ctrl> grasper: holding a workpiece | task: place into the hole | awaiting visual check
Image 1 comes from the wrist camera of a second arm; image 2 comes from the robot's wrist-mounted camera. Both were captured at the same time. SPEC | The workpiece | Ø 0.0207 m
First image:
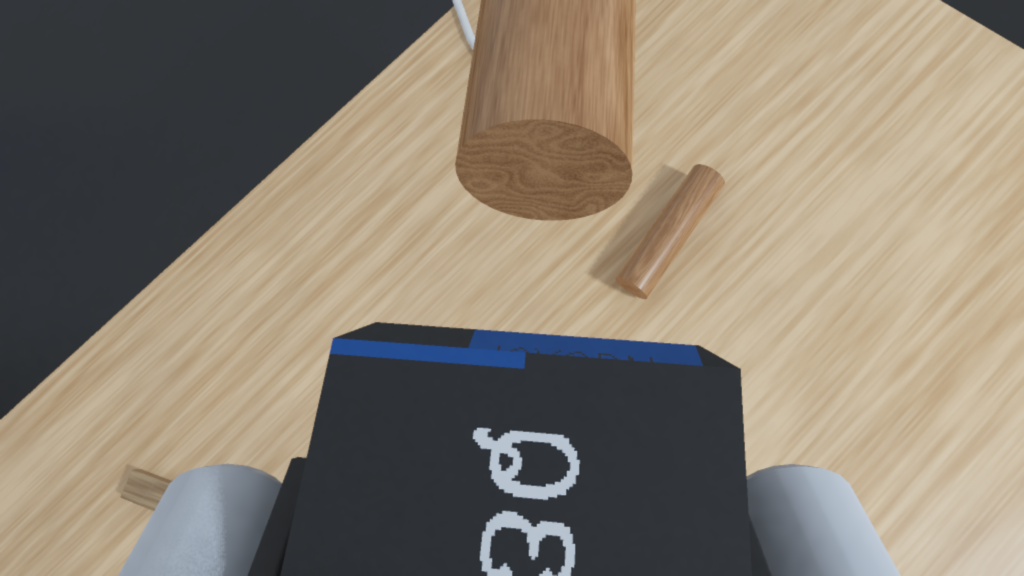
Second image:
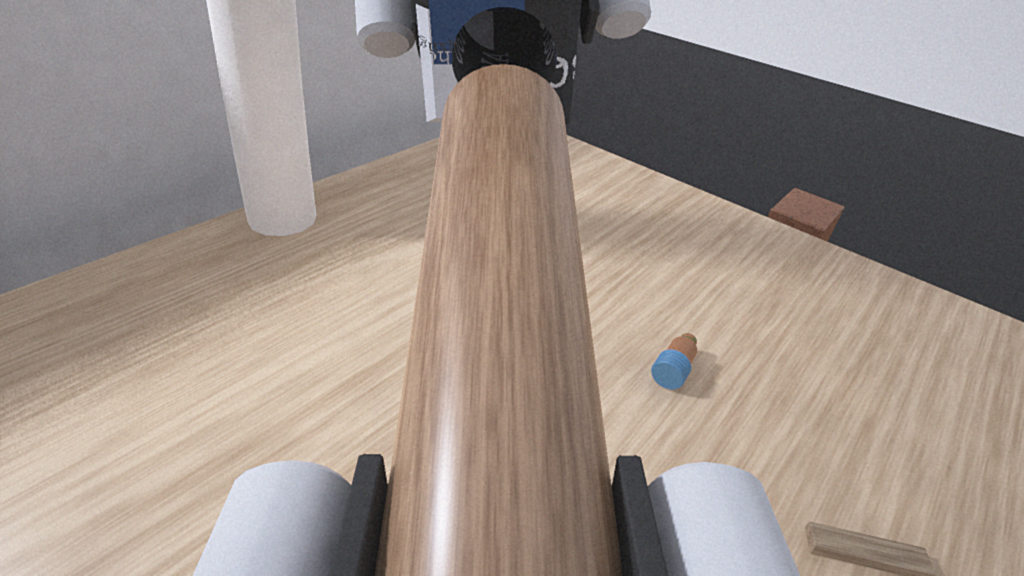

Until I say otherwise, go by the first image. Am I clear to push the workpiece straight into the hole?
Yes. It's lined up and straight, so slide it straight in.
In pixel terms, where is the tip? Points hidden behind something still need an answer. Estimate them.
[542, 176]
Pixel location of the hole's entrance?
[525, 373]
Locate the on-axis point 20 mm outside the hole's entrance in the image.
[540, 204]
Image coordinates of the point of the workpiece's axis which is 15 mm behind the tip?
[551, 77]
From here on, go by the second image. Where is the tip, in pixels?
[503, 122]
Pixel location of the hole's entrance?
[504, 61]
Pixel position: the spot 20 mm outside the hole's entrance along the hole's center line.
[503, 112]
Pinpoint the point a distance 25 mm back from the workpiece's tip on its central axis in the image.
[502, 214]
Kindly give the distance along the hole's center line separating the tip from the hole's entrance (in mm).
23.7
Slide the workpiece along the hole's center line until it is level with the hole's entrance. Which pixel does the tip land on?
[504, 61]
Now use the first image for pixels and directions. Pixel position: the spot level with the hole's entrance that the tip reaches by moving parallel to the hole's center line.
[525, 373]
